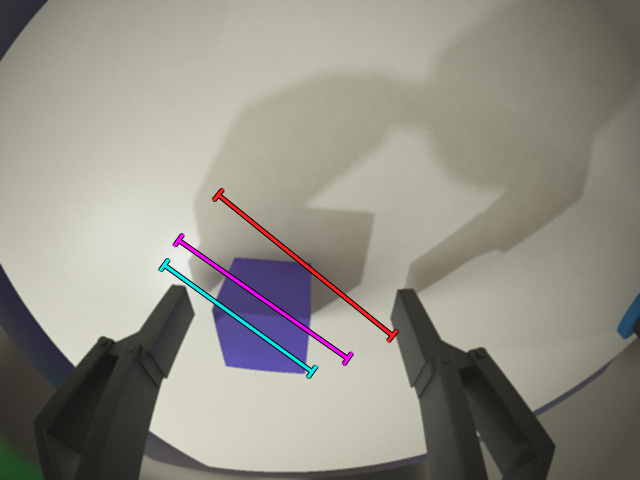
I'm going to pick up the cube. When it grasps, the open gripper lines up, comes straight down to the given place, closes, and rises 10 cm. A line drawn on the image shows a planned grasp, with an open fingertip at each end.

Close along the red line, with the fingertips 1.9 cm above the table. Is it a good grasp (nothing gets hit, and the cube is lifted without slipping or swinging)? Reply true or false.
false
